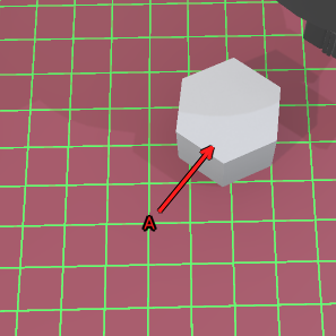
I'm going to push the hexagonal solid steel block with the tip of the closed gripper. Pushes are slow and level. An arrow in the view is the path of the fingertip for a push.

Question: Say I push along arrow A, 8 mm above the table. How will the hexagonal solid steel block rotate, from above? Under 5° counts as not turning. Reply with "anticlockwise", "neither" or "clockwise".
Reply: neither
